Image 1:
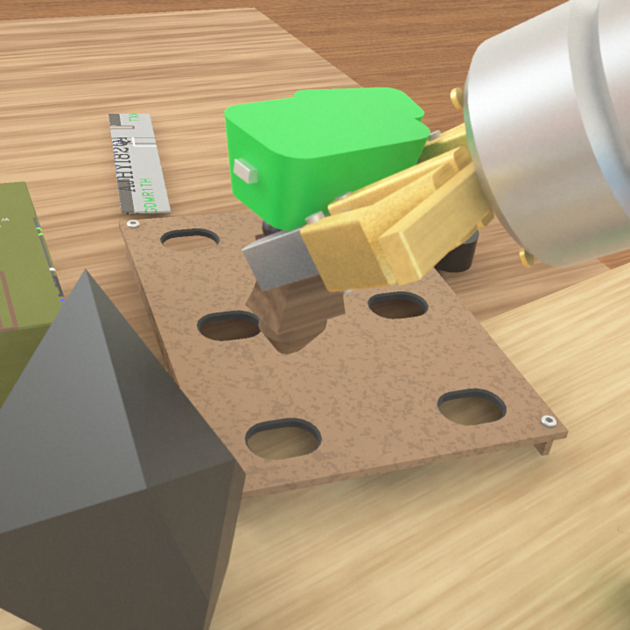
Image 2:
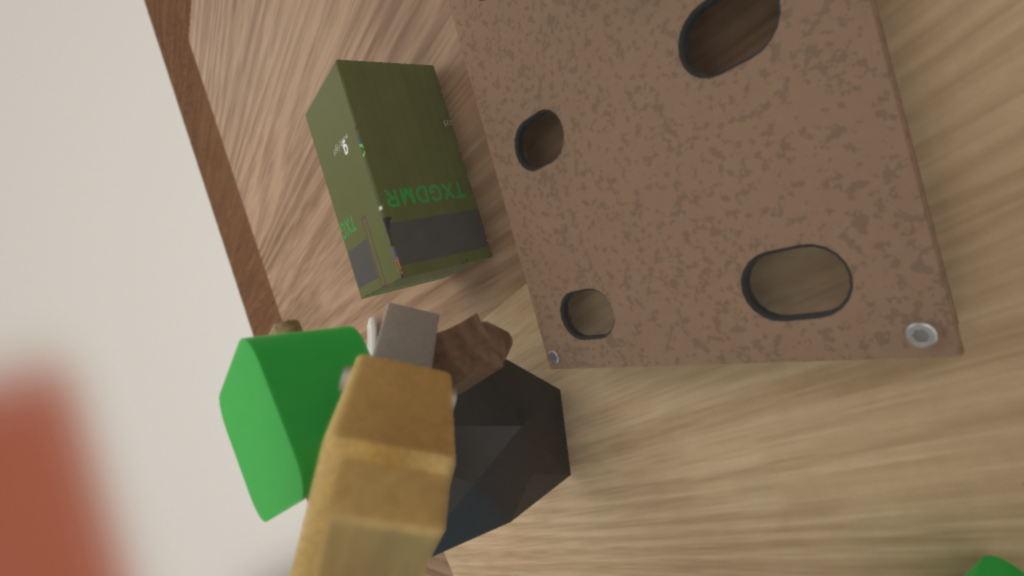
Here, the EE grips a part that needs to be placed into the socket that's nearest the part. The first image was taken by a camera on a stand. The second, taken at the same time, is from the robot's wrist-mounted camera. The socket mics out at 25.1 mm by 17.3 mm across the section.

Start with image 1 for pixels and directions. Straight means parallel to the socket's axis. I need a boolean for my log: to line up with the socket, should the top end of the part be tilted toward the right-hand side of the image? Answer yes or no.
no
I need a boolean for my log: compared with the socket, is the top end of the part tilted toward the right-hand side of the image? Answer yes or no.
yes
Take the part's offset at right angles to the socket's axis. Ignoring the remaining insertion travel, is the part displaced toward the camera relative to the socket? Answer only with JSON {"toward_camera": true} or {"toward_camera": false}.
{"toward_camera": false}
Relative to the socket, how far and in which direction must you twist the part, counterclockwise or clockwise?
Twist it 18° clockwise.
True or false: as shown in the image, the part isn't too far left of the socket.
False
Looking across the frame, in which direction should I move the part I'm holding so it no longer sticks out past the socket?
To the right.
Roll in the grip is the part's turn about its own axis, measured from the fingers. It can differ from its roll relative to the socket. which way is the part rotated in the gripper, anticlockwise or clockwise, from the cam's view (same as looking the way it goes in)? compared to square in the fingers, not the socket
clockwise
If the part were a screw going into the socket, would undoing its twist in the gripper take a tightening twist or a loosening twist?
It would take a loosening twist of 22 degrees.
